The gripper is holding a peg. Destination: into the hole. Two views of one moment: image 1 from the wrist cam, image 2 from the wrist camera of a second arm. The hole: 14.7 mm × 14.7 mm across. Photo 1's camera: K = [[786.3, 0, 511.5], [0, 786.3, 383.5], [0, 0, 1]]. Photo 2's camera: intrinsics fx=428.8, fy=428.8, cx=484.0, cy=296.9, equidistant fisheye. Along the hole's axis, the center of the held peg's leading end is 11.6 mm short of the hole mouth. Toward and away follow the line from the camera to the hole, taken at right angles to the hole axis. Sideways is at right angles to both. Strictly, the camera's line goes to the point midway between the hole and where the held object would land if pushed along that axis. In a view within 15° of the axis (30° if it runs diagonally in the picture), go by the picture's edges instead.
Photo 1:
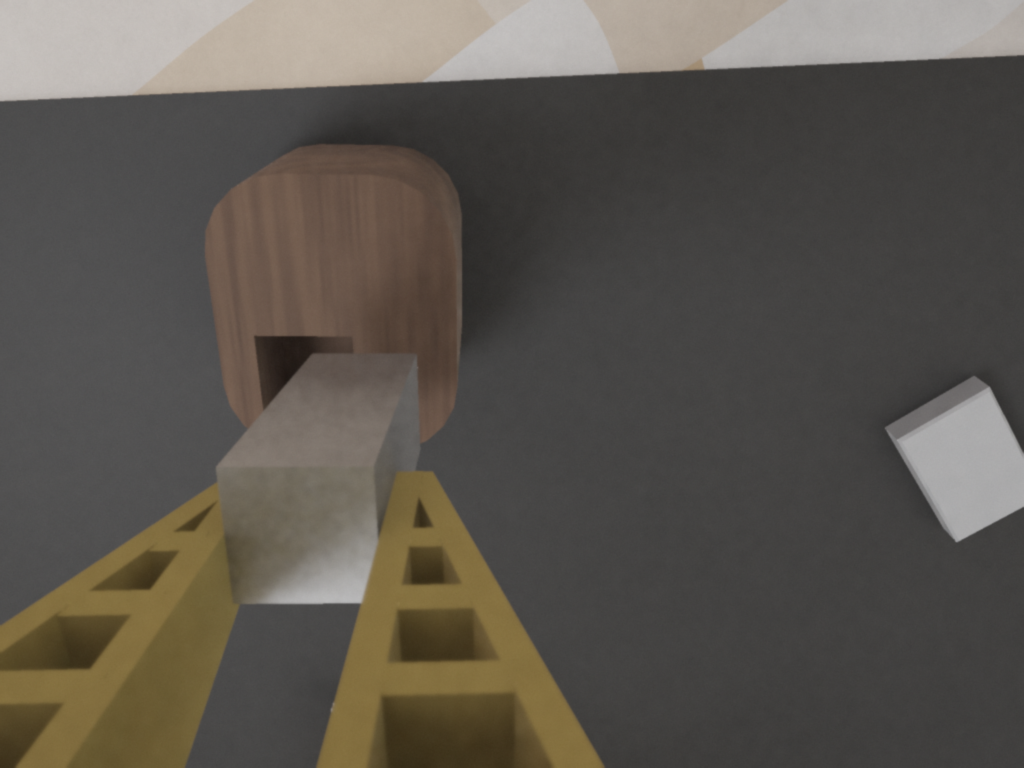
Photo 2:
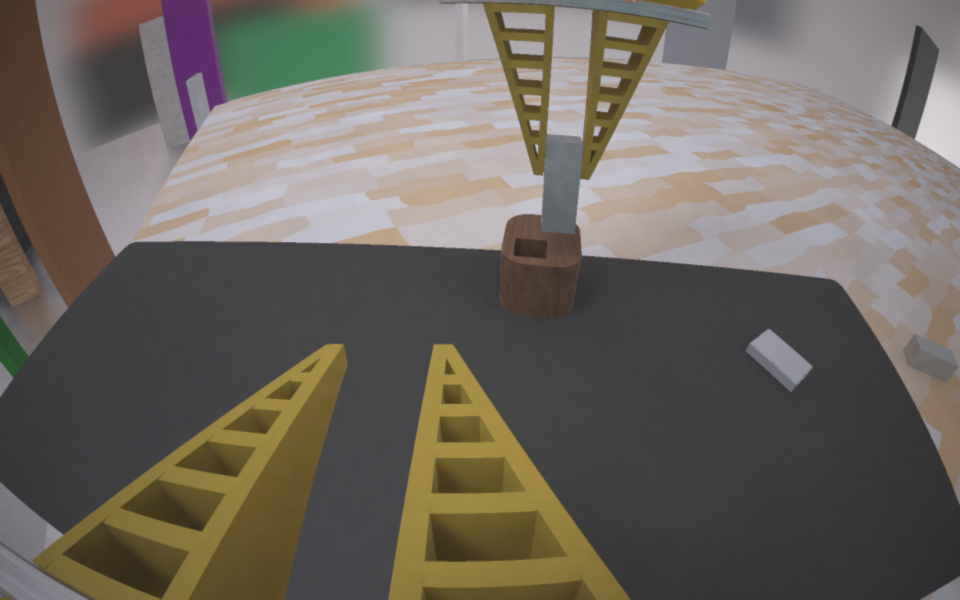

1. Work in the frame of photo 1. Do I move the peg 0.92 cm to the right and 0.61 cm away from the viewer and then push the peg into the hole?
Not yet. That move goes the wrong way. Tilt the peg's rear end 4° to the right and 6° away from the viewer, pivoting on its tip. Move the peg 0.92 cm to the left and 0.61 cm away from the viewer. Then slide it straight in.
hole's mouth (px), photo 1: (307, 380)
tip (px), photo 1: (367, 402)
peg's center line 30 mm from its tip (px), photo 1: (320, 497)
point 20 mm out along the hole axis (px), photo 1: (276, 443)
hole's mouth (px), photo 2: (530, 248)
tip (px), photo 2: (557, 225)
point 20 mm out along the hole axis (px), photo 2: (533, 208)
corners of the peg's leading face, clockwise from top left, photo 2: (541, 218), (572, 220), (574, 233), (540, 231)
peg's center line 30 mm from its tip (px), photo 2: (562, 158)
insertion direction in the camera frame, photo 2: [-0.01, 0.76, 0.65]
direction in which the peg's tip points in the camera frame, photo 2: [0.00, 0.83, 0.55]
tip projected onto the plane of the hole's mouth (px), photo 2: (554, 248)
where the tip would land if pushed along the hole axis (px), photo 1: (377, 369)
